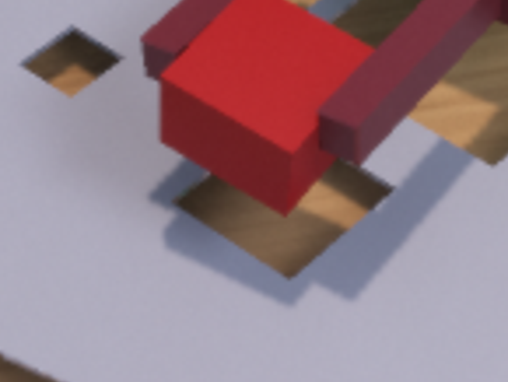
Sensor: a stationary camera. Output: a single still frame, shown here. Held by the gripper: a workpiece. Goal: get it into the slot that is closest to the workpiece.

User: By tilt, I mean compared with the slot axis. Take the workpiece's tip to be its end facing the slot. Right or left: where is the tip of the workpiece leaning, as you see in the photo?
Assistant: left
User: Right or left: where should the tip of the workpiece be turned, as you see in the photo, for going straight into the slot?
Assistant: right
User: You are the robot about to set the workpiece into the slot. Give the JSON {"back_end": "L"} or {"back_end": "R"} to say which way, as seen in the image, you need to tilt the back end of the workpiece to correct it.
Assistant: {"back_end": "L"}
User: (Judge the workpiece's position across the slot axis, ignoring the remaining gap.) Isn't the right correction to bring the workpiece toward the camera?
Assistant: No
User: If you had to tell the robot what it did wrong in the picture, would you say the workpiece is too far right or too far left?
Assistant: I'd say it's too far left.
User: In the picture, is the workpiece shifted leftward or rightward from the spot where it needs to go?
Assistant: It's shifted leftward.
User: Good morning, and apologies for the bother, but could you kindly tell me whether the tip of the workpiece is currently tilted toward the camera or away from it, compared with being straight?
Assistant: Away
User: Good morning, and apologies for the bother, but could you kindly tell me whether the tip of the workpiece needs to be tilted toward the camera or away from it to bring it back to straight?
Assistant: Toward
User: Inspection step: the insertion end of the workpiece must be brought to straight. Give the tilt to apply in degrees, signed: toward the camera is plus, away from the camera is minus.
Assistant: 8°
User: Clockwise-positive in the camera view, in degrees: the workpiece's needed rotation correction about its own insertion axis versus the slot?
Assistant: 7°
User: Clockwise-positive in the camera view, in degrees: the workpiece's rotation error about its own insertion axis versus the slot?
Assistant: -7°
